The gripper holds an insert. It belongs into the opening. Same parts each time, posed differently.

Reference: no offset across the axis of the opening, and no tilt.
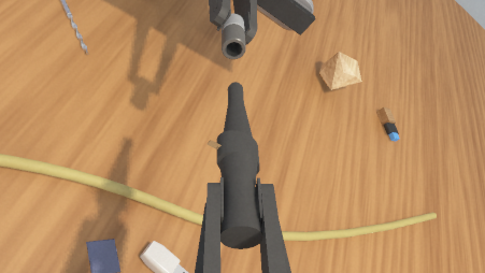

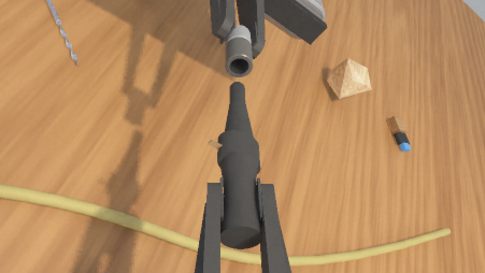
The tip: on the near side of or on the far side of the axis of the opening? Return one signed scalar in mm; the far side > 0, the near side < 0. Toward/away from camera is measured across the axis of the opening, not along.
8.4

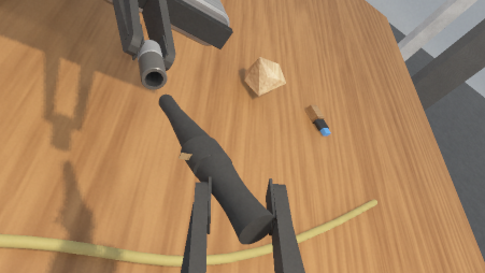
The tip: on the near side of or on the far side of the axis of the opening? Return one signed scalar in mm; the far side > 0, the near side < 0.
3.9

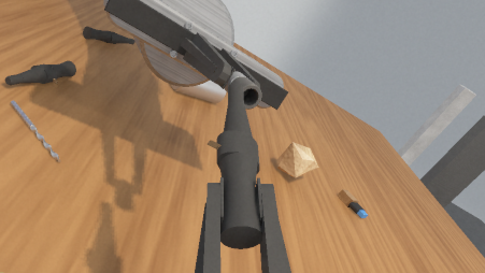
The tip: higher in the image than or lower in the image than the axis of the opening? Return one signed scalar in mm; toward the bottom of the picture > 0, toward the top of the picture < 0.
-5.8

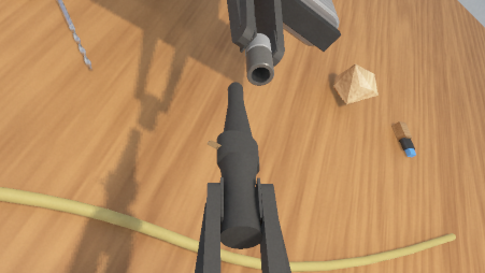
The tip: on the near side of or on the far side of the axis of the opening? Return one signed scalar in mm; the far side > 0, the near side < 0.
4.4

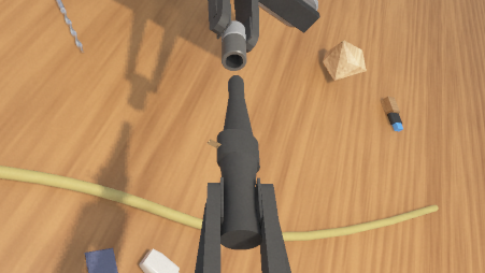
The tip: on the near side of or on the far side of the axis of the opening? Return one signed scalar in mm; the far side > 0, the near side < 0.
-3.4
